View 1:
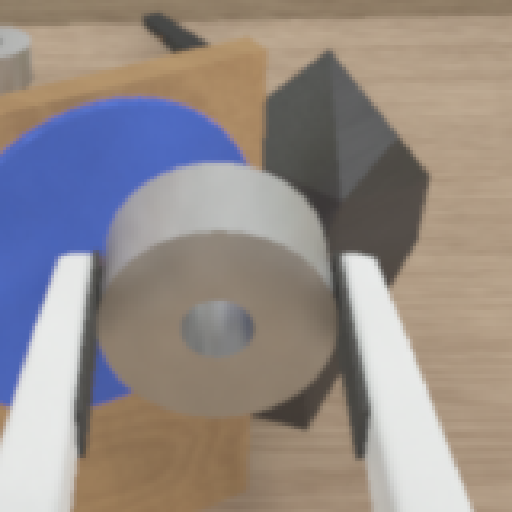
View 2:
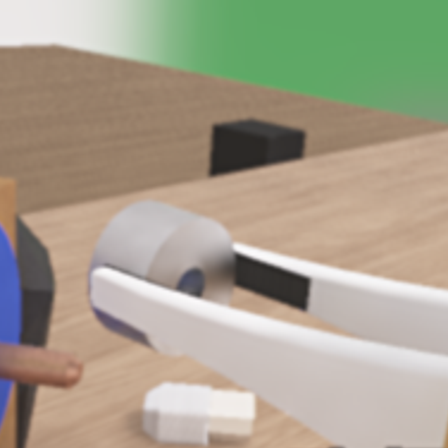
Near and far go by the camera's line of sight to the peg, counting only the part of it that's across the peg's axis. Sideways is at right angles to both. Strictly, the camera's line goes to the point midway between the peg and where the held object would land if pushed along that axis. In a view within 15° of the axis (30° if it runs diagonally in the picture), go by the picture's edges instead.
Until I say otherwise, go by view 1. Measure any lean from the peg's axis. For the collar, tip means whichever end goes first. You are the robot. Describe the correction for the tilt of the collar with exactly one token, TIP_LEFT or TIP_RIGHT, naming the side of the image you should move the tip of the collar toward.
TIP_LEFT

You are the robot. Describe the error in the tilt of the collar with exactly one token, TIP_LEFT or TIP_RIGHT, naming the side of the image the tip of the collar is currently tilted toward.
TIP_RIGHT

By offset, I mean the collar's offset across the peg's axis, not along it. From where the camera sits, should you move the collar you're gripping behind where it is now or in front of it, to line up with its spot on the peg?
Behind

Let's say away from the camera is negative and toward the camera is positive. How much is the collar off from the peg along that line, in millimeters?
+22 mm

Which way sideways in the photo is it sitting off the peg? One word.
right
